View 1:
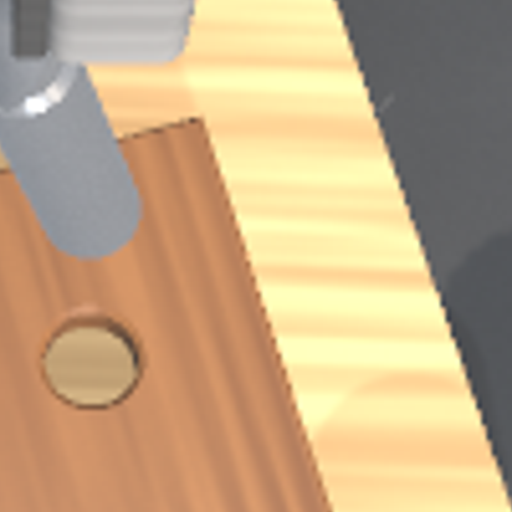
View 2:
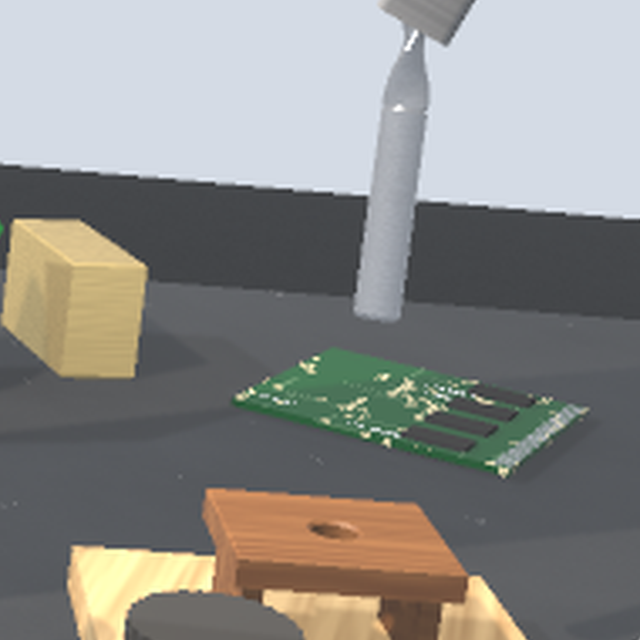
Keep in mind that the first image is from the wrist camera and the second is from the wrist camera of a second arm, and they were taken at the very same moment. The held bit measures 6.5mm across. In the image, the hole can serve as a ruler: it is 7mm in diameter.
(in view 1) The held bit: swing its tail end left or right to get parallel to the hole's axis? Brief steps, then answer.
Bottom at (92, 212)
30 mm back along its center line: (18, 57)
If it were straight, that would be at (115, 52)
The difference has a component of 96.4 px left
At about 18.1 px/mm, that's 96.4 / 18.1 = 5.3 mm
Its tail end leans asin(5.3 / 30) = 10° that way, so its bottom points right
So: right

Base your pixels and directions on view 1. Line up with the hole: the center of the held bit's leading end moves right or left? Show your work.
Bottom at (92, 212), hole at (91, 357)
Gap along the axis ≈ 31.1 mm
Pushed straight in, it lands at (74, 335)
Its miss has a component of 16.7 px left
Scale that way ≈ 13.43 px/mm
Offset = 16.7 / 13.43 = 1.2 mm
So: right

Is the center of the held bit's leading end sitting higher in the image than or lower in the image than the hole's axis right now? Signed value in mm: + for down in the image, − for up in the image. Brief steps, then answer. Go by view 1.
Bottom at (92, 212), hole at (91, 357)
Gap along the axis ≈ 31.1 mm
Pushed straight in, it lands at (74, 335)
Its miss has a component of 21.6 px up in the image
Scale that way ≈ 13.07 px/mm
Offset = 21.6 / 13.07 = 1.7 mm
So: -1.7
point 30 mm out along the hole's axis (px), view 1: (110, 242)
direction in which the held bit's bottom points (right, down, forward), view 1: [0.18, 0.34, 0.92]
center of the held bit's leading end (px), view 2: (376, 319)
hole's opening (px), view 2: (335, 529)
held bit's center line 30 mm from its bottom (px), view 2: (404, 109)
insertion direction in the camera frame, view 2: [-0.11, 0.98, 0.14]
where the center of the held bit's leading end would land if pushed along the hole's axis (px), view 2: (347, 529)
